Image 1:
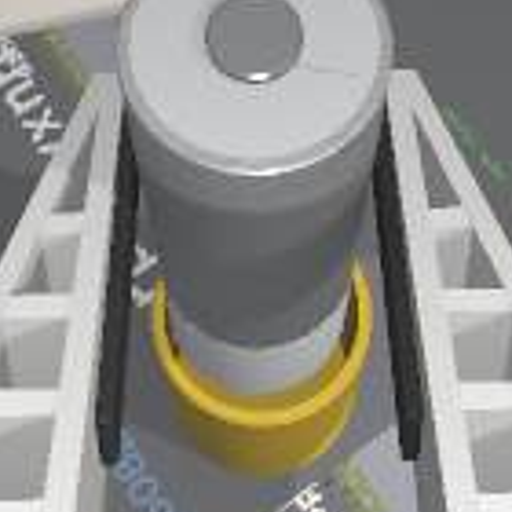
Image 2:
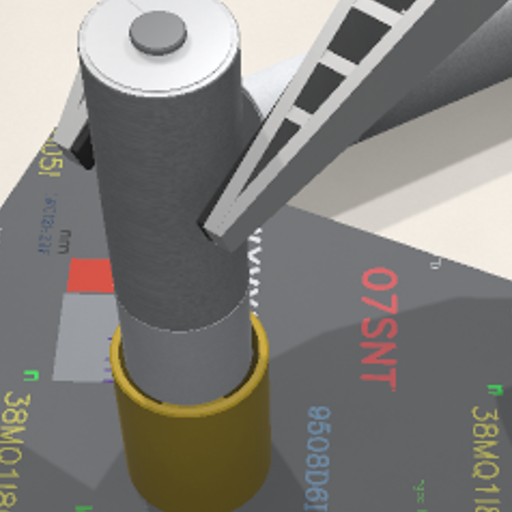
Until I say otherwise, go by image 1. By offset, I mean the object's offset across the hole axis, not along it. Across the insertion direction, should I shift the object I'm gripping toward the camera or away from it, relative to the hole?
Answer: I should shift it toward the camera.
